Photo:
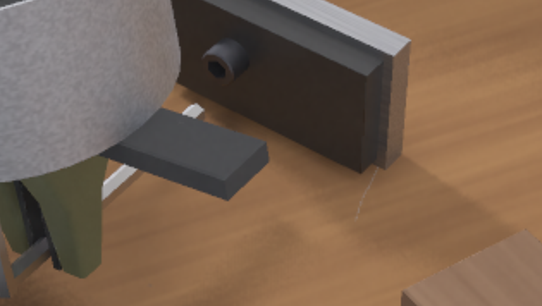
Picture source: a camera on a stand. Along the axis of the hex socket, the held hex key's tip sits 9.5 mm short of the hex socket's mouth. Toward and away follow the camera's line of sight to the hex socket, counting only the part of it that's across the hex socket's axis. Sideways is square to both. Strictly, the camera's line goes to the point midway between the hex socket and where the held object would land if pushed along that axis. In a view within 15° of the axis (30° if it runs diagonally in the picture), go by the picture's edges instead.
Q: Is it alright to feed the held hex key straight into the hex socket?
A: No. Twist the held hex key 11 degrees clockwise, as seen from its back end. Move the held hex key 4.6 mm toward the top of the picture and 3.6 mm toward the viewer. Then guide it straight in.

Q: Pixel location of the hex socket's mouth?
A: (216, 69)

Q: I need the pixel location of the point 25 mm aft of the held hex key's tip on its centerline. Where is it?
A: (133, 168)

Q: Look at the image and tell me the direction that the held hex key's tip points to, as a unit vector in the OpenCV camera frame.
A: [0.62, -0.50, 0.61]

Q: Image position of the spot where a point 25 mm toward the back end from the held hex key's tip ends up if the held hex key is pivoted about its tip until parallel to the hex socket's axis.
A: (133, 168)

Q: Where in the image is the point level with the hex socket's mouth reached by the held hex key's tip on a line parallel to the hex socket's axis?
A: (222, 90)

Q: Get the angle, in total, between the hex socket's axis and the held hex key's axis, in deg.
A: 0
